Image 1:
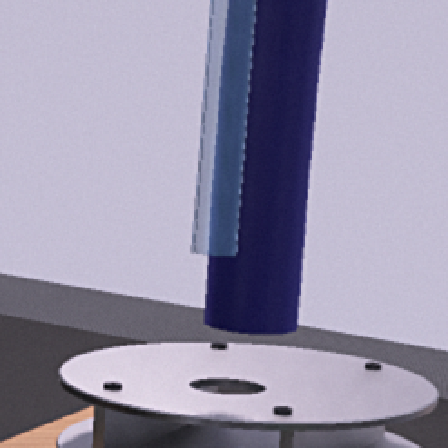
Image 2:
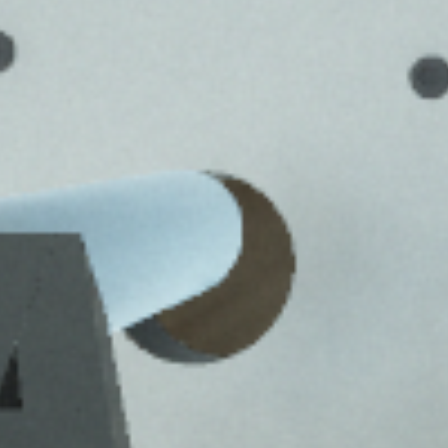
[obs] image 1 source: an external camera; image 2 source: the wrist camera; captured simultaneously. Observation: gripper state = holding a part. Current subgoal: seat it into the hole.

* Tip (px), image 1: [213, 253]
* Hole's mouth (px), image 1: [227, 386]
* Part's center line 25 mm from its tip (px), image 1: [222, 139]
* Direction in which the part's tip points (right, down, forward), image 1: [-0.07, 0.98, 0.16]
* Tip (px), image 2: [178, 233]
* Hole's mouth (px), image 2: [198, 267]
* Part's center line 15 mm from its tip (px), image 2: [135, 246]
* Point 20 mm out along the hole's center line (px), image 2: [150, 266]
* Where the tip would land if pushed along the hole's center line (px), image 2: [245, 238]
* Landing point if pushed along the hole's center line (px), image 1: [206, 386]
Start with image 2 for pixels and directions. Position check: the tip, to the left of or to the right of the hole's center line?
Right
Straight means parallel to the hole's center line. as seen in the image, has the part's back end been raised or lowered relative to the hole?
it's been lowered.
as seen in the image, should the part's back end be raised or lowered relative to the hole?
it should be raised.
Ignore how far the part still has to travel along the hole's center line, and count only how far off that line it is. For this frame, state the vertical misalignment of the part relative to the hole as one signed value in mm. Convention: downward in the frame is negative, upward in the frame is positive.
+2.6 mm
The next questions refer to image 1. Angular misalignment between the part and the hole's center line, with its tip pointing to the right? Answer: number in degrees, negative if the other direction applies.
-1
